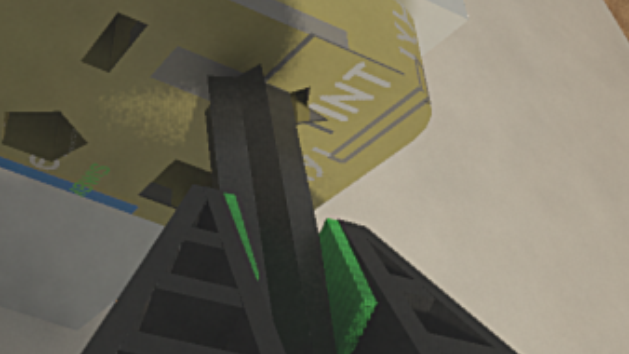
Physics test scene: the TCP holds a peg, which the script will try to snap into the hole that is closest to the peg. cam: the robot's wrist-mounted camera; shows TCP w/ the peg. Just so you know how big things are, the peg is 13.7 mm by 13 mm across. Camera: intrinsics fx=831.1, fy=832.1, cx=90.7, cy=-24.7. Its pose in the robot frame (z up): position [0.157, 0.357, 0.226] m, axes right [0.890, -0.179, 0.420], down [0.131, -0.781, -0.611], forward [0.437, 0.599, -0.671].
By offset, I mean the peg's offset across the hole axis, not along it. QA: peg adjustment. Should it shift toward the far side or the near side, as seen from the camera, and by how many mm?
Far side, 6.0 mm

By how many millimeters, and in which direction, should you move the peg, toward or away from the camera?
6.0 mm away from the camera

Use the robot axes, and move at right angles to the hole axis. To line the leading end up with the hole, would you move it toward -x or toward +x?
+x

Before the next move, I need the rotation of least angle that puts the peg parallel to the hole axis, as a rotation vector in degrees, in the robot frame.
[5, -2, -4]

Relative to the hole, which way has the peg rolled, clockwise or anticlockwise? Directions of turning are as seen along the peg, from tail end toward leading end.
anticlockwise

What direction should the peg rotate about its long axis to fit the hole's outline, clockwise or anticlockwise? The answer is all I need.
clockwise

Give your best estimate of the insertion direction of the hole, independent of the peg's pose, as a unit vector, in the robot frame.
[0.33, 0.94, 0.00]

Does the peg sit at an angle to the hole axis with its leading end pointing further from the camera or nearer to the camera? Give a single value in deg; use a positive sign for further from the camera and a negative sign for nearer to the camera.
2

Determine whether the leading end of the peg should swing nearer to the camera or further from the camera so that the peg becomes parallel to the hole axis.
nearer

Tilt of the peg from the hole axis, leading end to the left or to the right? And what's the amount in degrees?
left, 6 degrees

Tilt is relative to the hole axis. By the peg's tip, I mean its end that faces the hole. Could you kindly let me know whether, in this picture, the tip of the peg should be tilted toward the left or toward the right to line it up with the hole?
The tip should be tilted toward the right.

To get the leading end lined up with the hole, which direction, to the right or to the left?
right

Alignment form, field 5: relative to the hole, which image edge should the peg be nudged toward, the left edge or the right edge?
Right edge

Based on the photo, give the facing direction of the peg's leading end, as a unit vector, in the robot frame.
[0.26, 0.96, -0.10]

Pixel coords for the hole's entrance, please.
[281, 111]

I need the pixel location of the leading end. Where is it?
[243, 93]

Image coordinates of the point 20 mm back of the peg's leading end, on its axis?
[260, 203]

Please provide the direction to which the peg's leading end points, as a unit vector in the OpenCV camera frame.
[0.02, -0.66, 0.75]

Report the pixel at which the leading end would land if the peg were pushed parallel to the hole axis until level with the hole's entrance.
[243, 88]
